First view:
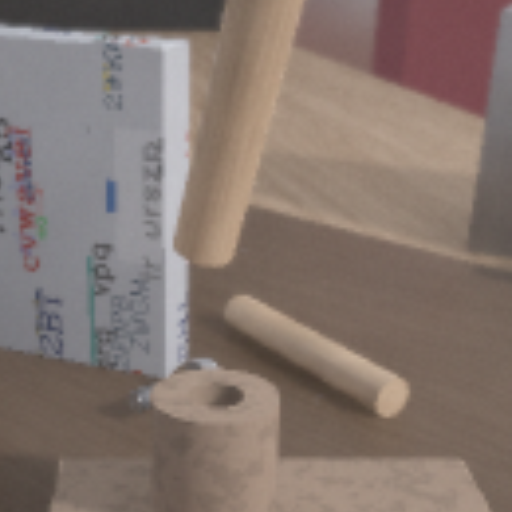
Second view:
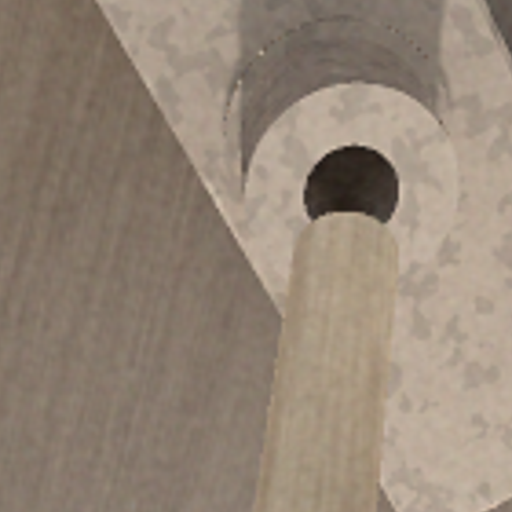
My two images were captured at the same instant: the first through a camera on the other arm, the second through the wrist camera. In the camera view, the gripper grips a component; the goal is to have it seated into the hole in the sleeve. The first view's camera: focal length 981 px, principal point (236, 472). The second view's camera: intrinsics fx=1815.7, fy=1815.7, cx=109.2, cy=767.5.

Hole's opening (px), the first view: (215, 394)
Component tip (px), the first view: (202, 248)
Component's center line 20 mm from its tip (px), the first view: (229, 141)
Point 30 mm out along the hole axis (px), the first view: (219, 237)
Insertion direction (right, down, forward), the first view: [-0.03, 0.87, 0.49]
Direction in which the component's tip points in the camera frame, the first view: [-0.24, 0.69, 0.68]
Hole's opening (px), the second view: (351, 193)
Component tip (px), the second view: (345, 257)
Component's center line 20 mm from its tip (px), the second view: (330, 383)
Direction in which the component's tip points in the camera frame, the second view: [0.15, -0.77, 0.62]
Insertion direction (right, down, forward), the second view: [0.04, -0.55, 0.84]
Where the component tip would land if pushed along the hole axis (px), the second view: (327, 179)
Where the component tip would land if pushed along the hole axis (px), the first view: (200, 398)
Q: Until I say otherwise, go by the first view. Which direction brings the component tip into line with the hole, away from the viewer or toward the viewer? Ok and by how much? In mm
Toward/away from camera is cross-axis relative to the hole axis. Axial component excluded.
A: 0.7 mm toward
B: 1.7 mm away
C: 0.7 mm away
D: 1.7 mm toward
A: B
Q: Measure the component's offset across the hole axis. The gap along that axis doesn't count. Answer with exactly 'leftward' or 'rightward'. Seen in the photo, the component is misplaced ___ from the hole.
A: leftward
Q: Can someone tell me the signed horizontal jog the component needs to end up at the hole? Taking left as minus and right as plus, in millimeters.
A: +2.8 mm
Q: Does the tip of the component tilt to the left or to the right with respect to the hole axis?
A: Left
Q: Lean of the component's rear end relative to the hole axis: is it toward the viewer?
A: Yes
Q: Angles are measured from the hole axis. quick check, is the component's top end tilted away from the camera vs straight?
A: no
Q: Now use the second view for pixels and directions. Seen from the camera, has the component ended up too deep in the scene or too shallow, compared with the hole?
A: Too shallow
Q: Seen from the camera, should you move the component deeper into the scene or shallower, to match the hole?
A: Deeper
